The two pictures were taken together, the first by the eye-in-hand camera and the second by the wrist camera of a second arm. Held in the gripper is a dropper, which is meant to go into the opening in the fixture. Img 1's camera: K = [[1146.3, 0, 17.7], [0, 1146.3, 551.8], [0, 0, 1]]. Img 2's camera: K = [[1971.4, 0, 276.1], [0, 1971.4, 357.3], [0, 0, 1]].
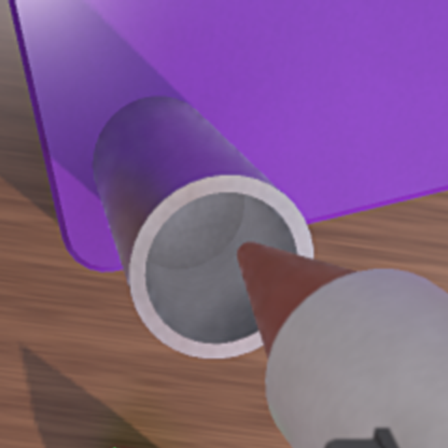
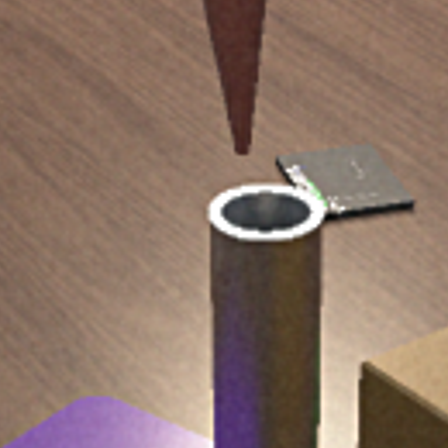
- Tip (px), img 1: [249, 254]
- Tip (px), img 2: [242, 152]
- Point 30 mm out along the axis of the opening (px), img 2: [265, 23]
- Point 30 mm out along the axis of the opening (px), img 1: [289, 381]
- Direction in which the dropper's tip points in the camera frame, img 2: [0.04, 0.87, 0.48]
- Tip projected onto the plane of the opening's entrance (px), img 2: [243, 219]
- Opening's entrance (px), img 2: [266, 211]
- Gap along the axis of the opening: 11.0 mm

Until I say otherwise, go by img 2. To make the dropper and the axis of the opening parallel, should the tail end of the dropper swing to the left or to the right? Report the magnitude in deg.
2 degrees right

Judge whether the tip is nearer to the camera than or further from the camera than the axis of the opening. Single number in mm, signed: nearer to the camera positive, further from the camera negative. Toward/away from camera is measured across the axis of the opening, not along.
2.4
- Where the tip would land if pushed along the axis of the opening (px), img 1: [227, 224]
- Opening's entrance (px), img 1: [221, 270]

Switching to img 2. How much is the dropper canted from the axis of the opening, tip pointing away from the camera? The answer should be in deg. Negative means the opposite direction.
-3

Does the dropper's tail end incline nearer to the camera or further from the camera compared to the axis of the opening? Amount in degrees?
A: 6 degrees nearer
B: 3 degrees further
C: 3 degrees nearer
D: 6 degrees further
B
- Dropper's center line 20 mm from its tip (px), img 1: [322, 326]

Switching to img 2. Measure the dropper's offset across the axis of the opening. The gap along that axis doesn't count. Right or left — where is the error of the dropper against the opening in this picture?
Left

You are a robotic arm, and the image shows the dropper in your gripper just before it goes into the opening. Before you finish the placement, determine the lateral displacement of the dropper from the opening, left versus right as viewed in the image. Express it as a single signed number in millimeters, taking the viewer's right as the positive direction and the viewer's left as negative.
-3.4 mm
